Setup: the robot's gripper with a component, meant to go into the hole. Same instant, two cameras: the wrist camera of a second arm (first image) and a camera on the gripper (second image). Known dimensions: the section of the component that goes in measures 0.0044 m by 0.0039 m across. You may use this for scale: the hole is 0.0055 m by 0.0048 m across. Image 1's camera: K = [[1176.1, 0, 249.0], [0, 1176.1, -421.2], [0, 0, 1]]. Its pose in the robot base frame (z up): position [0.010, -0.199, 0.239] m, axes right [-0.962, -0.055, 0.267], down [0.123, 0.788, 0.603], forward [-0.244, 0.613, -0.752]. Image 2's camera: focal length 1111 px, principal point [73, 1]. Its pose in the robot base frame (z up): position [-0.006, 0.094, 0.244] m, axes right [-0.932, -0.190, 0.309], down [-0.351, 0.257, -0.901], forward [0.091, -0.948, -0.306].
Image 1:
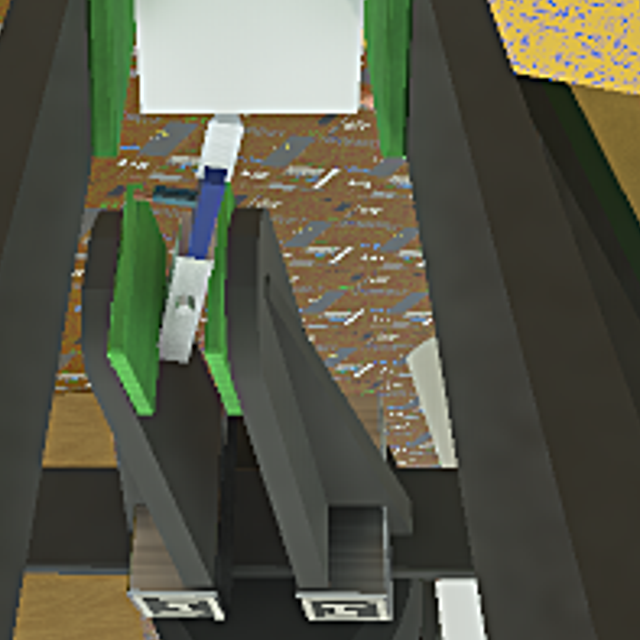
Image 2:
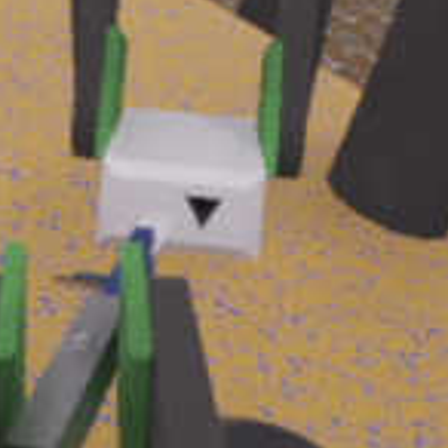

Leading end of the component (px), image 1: [227, 114]
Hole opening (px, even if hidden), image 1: [278, 85]
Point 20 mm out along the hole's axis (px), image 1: [276, 193]
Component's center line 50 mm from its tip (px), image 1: [182, 300]
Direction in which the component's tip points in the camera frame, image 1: [0.14, -0.81, -0.57]
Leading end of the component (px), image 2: [159, 222]
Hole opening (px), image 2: [203, 208]
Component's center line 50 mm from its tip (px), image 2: [64, 405]
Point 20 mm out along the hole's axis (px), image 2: [201, 245]
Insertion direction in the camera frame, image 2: [0.12, -0.07, 0.99]
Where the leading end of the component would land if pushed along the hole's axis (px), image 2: [161, 211]
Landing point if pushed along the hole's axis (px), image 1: [226, 77]
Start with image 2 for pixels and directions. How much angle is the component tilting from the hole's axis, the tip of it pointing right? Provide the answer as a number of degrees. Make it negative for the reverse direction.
9
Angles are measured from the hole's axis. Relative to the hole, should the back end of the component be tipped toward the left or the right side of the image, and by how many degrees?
Toward the right side, 9 degrees
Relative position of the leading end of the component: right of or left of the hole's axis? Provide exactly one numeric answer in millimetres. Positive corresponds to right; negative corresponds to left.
-6
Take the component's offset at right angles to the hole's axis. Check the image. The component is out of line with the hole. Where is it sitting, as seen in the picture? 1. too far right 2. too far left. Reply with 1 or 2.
2
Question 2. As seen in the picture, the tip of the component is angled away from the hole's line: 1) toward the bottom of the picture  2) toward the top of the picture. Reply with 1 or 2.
2
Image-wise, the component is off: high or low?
Low
